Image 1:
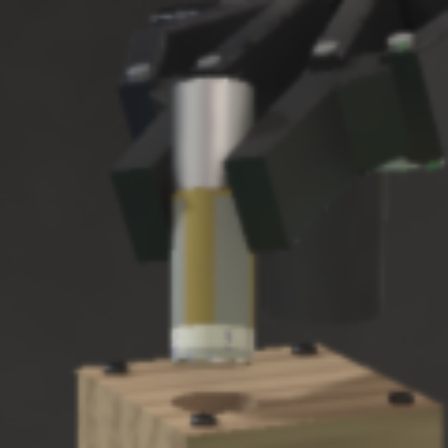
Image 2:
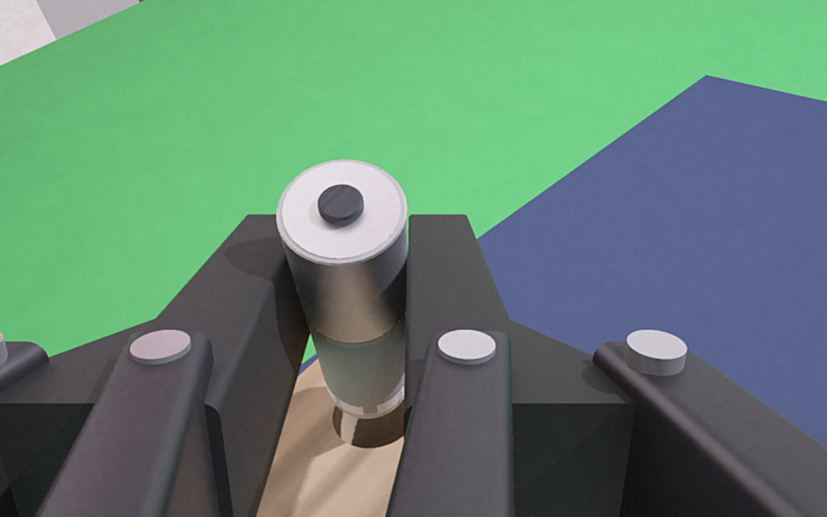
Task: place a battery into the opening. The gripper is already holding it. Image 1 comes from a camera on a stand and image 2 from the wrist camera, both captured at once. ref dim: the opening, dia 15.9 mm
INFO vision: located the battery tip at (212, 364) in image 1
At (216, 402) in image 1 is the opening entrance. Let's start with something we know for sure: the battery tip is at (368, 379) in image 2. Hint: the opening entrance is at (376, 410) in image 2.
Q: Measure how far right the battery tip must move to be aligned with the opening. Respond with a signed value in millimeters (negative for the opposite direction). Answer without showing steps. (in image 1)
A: 0.6
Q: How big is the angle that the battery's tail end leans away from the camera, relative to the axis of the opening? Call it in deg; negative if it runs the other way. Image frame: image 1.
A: 21.6
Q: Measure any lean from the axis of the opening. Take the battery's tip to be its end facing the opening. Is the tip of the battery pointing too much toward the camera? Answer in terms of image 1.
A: Yes
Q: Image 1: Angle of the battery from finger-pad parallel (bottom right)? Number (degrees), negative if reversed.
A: 0.0
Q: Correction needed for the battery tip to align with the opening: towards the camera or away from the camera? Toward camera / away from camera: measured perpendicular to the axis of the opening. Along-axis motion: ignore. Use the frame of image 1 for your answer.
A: Away
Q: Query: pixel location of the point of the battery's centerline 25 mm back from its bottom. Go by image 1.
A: (213, 225)
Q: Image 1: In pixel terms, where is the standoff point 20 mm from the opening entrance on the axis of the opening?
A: (216, 292)
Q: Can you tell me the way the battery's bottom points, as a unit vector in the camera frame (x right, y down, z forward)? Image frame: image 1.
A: [0.00, 0.99, -0.11]
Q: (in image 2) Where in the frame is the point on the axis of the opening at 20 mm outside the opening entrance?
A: (350, 331)
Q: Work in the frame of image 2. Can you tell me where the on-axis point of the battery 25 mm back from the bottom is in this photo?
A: (357, 312)
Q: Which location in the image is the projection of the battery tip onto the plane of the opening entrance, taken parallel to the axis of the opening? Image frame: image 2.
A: (376, 405)
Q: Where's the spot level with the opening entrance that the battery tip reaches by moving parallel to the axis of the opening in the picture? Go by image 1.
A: (212, 403)
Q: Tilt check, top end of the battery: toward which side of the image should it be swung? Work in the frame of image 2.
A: Left
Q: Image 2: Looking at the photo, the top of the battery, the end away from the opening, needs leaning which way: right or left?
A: left
